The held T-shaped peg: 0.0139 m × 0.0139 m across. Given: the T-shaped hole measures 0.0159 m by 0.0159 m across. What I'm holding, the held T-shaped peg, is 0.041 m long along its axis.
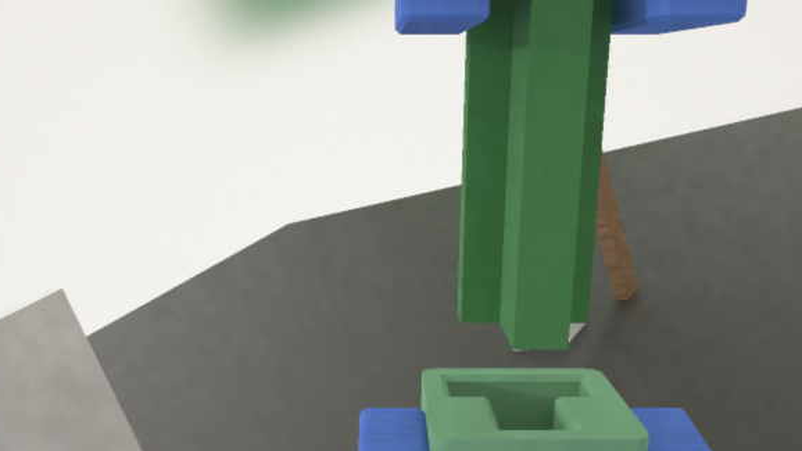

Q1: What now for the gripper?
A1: It's lined up and straight, so slide it straight in.
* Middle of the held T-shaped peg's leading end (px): [528, 329]
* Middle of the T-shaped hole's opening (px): [524, 400]
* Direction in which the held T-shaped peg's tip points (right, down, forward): [0.00, 0.95, 0.31]
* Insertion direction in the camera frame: [0.00, 0.95, 0.31]
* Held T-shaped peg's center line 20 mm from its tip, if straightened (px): [539, 136]
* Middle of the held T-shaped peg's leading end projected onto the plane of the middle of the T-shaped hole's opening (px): [524, 400]
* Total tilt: 0°
